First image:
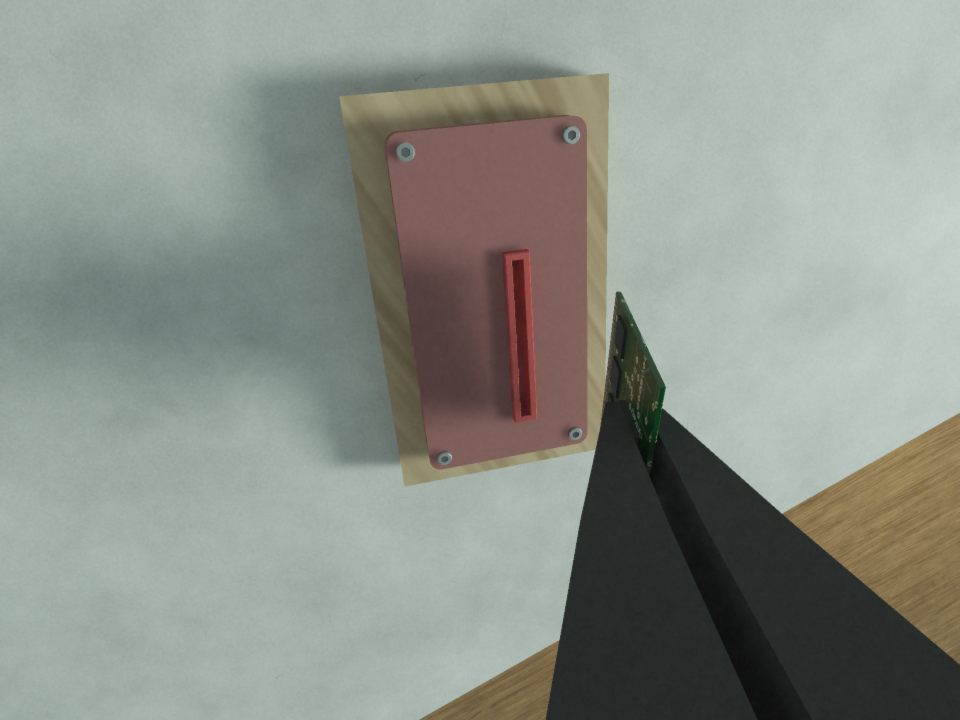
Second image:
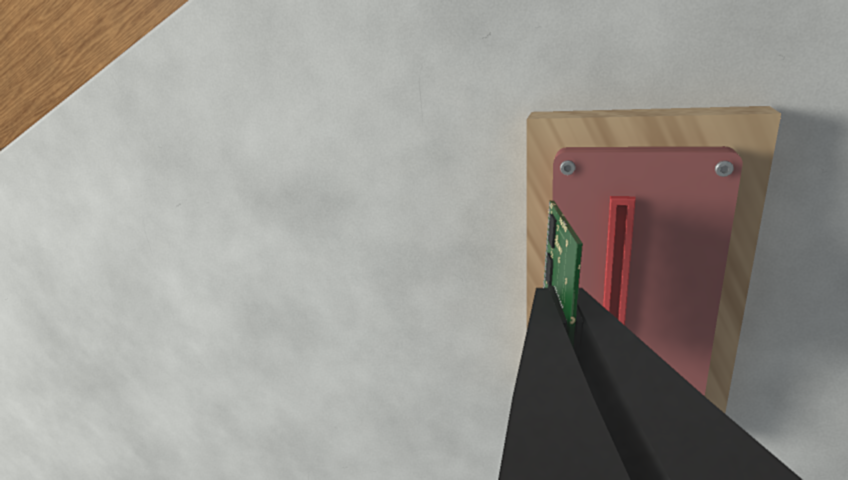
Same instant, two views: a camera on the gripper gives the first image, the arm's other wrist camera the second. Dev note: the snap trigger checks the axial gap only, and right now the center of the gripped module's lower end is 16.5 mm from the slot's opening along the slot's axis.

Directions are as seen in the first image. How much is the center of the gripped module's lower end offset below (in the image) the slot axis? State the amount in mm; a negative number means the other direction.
5.0
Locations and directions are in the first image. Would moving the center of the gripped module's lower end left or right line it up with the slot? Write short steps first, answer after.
Leading end at (609, 368), slot at (522, 342)
Gap along the axis ≈ 16.5 mm
Pushed straight in, it lands at (590, 349)
Its miss has a component of 69.7 px right
Scale that way ≈ 2.69 px/mm
Offset = 69.7 / 2.69 = 25.9 mm
=> Left
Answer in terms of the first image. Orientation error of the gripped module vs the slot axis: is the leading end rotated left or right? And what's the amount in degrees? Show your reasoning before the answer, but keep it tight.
Leading end at (609, 368)
10 mm back along its center line: (614, 385)
If it were straight, that would be at (621, 381)
The difference has a component of 6.2 px left
At about 2.92 px/mm, that's 6.2 / 2.92 = 2.1 mm
Its tail end leans asin(2.1 / 10) = 12° that way, so its leading end points right
=> 12° right
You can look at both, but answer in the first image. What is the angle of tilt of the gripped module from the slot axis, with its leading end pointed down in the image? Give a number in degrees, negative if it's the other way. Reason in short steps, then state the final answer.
Leading end at (609, 368)
10 mm back along its center line: (614, 385)
If it were straight, that would be at (621, 381)
The difference has a component of 3.6 px down in the image
At about 2.8 px/mm, that's 3.6 / 2.8 = 1.3 mm
Its tail end leans asin(1.3 / 10) = 7° that way, so its leading end points up in the image
=> -7
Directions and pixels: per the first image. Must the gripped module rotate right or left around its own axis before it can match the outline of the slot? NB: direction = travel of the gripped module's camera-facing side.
Left
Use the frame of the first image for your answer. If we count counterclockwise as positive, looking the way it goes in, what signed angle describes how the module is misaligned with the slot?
-3°
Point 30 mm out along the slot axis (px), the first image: (548, 379)
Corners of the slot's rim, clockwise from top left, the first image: (512, 260), (523, 259), (530, 415), (521, 416)
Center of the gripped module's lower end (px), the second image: (546, 275)
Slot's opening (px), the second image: (616, 277)
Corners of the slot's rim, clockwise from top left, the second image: (616, 205), (627, 205), (617, 342), (607, 341)
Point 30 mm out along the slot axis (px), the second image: (618, 317)
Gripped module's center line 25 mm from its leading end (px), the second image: (556, 302)
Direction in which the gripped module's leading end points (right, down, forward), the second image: [0.09, -0.30, 0.95]
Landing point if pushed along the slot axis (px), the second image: (550, 257)
